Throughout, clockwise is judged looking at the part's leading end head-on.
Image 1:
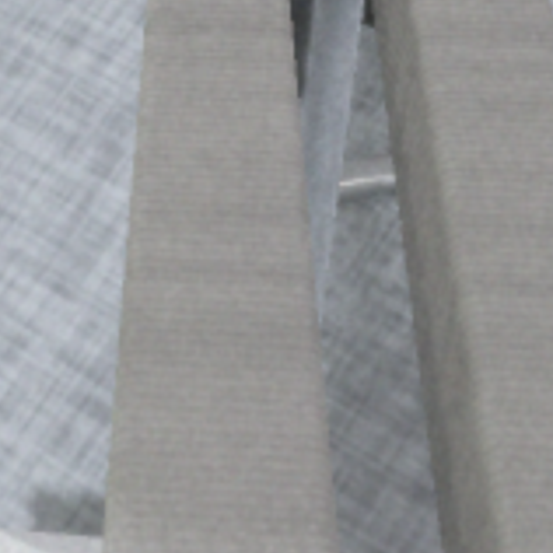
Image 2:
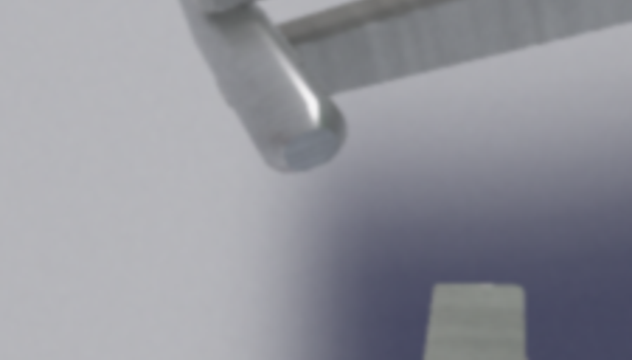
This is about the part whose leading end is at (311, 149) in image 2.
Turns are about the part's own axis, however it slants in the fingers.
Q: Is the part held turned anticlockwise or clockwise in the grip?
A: anticlockwise
